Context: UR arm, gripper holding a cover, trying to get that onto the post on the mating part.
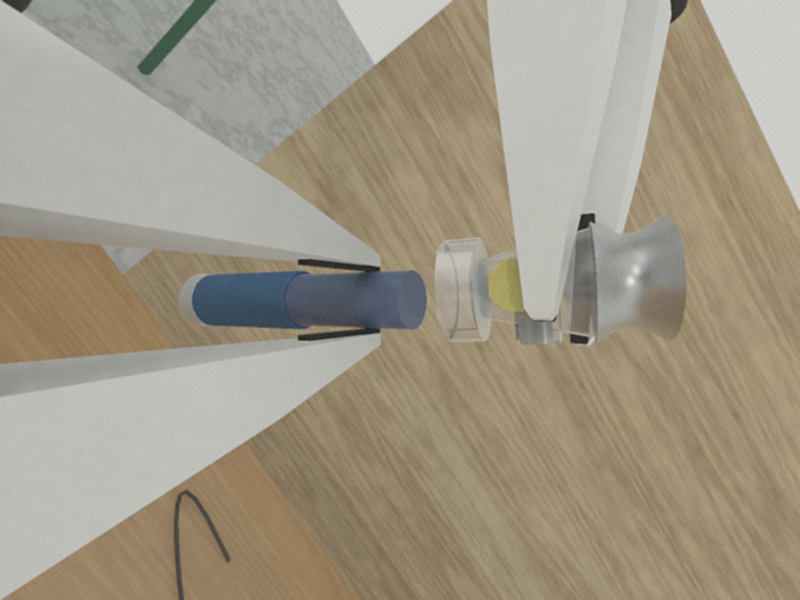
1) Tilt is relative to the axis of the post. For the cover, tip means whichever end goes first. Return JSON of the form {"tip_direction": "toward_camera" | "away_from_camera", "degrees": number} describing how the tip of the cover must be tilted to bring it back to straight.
{"tip_direction": "away_from_camera", "degrees": 10.5}
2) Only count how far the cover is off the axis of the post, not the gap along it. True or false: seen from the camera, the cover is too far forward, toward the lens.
True
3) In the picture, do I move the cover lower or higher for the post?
Move it lower in the picture.
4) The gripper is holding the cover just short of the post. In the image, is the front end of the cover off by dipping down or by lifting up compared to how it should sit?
down
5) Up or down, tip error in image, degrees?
Down 2.8°
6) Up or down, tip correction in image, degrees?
Up 2.8°
